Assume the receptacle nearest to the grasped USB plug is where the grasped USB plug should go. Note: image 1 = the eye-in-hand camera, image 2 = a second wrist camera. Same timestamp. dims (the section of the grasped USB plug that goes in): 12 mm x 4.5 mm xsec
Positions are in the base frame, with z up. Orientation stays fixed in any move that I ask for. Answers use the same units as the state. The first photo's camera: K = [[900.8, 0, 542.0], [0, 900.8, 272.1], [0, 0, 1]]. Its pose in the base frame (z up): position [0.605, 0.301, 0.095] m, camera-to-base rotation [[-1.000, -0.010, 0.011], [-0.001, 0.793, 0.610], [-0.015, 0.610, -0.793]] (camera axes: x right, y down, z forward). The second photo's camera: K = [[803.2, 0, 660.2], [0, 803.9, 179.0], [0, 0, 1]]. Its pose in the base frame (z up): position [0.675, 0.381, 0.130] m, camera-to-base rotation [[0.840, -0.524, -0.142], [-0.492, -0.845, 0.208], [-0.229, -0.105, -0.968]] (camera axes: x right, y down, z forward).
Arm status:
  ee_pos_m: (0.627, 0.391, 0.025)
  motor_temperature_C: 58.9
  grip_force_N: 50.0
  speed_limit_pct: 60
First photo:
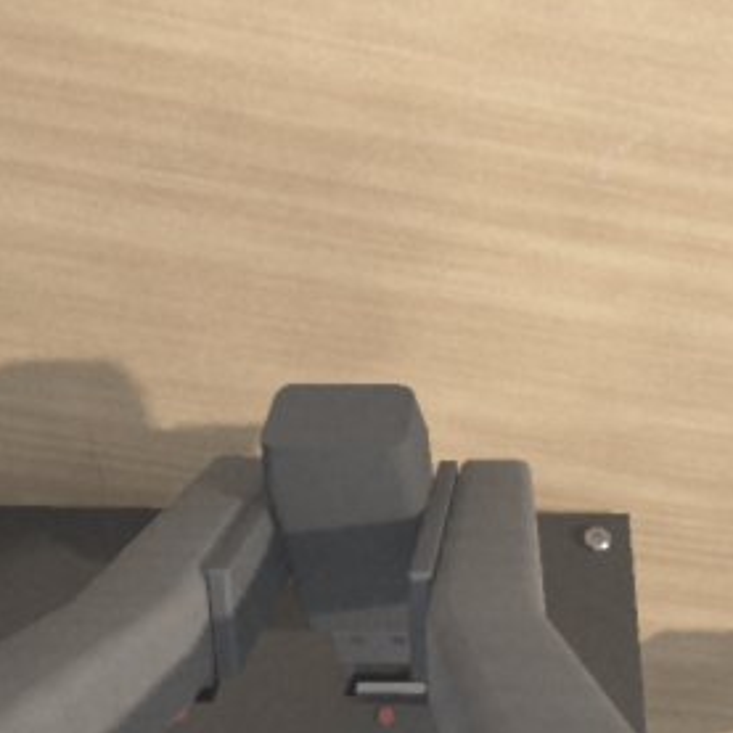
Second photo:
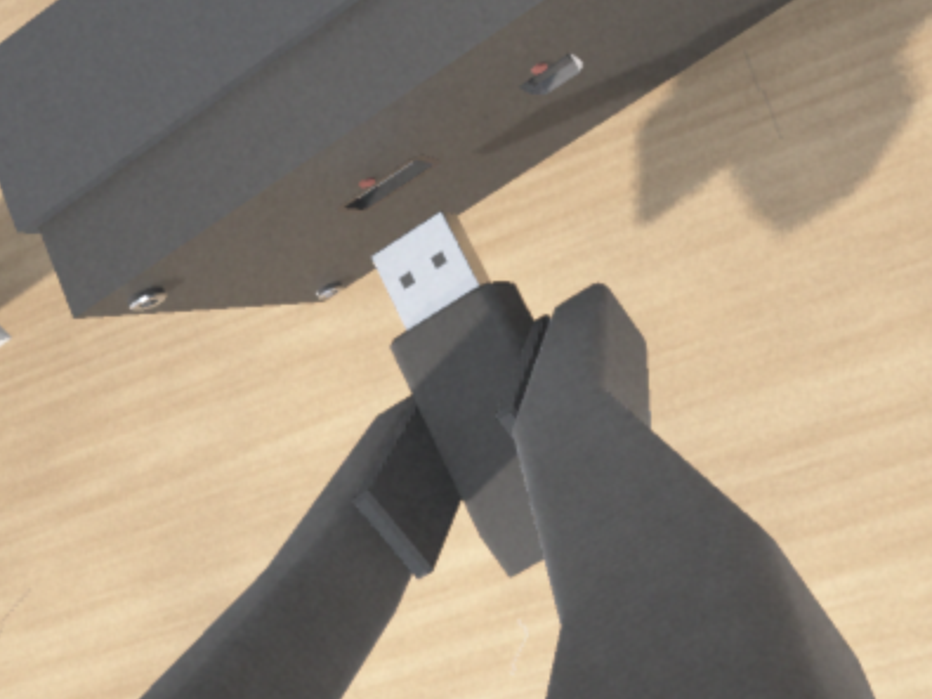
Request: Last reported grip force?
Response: 50.0 N
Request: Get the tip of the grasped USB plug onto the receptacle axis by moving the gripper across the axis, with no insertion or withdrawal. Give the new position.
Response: (0.627, 0.391, 0.025)
